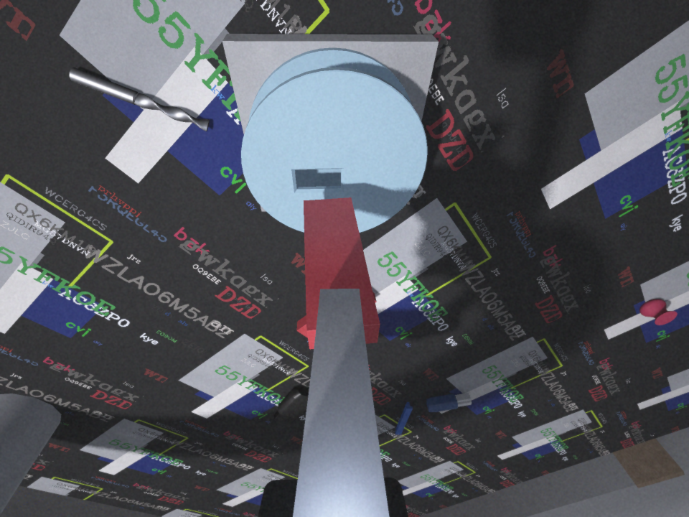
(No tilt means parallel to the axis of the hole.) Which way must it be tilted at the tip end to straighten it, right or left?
right

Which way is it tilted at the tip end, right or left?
left

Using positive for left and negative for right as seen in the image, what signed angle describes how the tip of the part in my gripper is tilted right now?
2°

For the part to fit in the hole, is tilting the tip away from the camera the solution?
No

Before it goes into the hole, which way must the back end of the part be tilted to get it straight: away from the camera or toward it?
The back end must be tilted 5° away from the camera.

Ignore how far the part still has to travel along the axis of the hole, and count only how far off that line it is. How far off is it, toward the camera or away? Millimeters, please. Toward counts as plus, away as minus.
-2.3 mm

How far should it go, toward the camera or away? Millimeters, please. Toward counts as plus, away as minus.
+2.3 mm

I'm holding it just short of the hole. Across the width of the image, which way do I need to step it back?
To the left.
